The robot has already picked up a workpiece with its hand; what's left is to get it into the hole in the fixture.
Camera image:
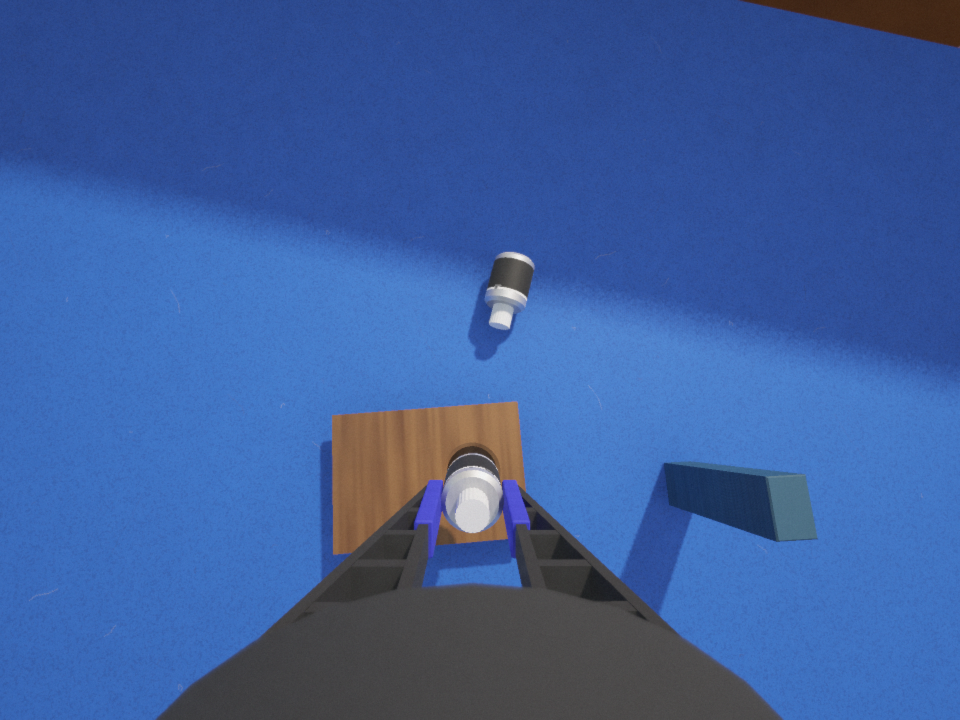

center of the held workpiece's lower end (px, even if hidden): (472, 478)
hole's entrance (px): (471, 471)
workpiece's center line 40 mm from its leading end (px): (472, 513)
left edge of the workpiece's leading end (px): (450, 478)
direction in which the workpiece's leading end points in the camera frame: [-0.02, -0.02, 1.00]
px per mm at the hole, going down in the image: 1.9
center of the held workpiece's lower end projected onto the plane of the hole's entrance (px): (471, 472)

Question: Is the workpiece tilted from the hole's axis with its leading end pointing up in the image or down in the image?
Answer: up

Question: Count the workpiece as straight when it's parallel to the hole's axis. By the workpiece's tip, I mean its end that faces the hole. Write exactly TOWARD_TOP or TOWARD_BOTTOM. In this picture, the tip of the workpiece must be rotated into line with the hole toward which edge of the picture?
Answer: TOWARD_BOTTOM

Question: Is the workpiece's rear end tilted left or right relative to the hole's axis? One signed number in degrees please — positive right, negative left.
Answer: -1
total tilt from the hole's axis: 12°
